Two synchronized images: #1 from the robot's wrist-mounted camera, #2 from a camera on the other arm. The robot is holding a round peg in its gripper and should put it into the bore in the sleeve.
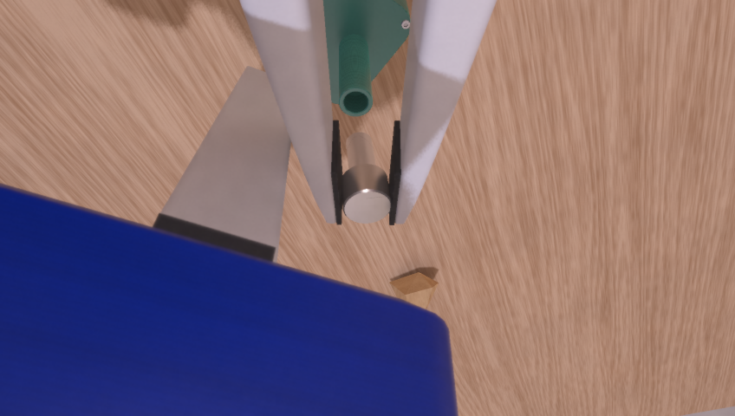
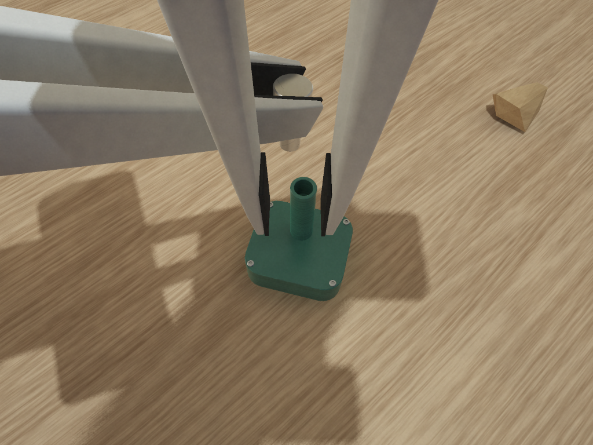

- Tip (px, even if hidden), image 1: [358, 140]
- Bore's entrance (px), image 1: [355, 102]
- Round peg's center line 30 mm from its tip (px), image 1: [366, 198]
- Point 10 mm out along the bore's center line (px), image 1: [356, 115]
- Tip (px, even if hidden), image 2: [289, 146]
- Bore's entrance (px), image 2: [303, 187]
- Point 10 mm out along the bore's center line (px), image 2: [304, 176]
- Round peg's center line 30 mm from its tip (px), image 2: [292, 94]
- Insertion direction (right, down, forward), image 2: [-0.01, 0.48, 0.87]
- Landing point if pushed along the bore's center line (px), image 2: [289, 191]
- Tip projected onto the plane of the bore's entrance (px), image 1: [356, 85]
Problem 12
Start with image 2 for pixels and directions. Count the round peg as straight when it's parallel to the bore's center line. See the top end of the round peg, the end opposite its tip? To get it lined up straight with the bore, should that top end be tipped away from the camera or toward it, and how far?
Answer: Toward the camera, 5 degrees.
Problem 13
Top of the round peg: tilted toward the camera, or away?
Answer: Away
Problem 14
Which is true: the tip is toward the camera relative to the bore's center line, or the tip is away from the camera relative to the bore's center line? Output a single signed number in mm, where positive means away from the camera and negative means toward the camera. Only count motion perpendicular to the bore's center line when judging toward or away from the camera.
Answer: -2.9
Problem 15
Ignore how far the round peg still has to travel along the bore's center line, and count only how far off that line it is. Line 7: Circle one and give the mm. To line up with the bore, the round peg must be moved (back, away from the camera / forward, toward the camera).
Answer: Back, away from the camera, 2.9 mm
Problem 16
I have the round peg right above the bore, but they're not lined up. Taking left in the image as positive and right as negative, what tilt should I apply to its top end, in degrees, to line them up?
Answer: 2°
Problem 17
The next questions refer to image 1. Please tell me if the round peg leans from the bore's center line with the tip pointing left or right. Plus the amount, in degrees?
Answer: Left, 3°
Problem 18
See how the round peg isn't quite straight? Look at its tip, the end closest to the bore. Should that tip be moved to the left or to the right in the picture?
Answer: Right
